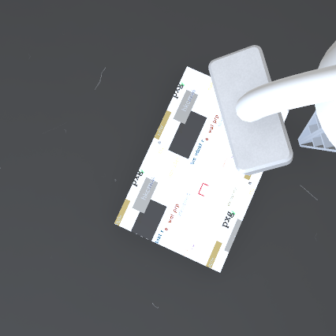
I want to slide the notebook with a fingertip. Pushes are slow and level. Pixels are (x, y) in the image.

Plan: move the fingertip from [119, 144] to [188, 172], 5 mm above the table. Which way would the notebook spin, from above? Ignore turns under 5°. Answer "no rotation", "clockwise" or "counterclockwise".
counterclockwise
